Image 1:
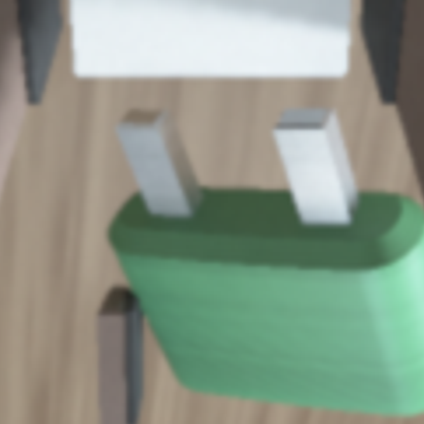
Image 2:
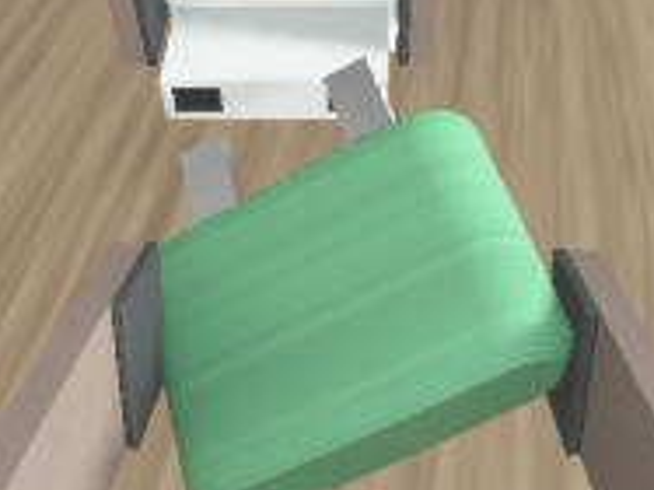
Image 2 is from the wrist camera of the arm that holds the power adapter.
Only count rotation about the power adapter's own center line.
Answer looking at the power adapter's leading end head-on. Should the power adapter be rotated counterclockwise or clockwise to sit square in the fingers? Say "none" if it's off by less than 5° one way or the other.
counterclockwise

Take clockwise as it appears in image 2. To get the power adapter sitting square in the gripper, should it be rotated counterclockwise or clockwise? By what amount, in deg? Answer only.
24.0° clockwise
